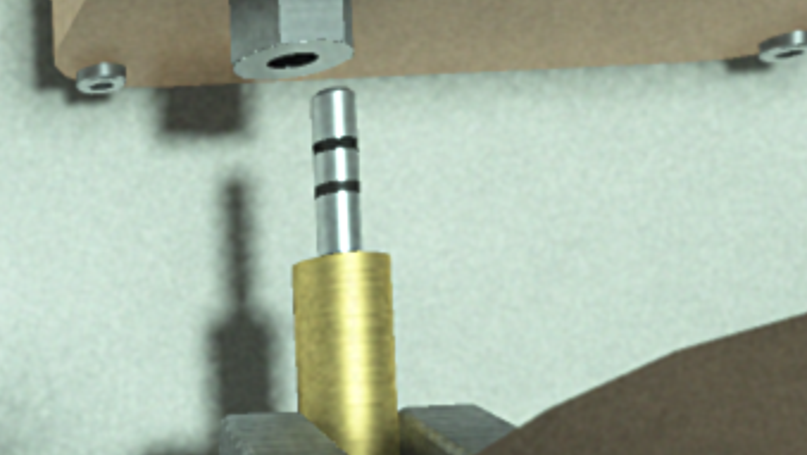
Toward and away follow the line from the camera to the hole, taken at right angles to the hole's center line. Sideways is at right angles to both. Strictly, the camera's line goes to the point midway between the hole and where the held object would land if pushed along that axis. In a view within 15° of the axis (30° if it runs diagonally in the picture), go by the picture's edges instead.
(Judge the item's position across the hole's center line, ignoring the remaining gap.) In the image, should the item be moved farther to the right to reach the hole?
No
